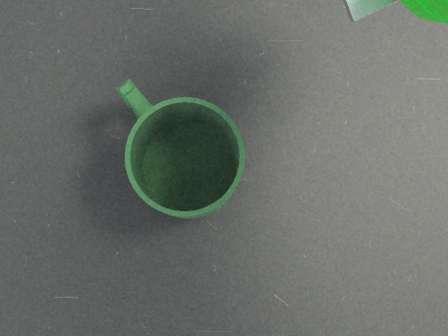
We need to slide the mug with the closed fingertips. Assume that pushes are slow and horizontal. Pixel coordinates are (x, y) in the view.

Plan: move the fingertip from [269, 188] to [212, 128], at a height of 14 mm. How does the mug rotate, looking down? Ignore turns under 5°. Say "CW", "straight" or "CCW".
CCW
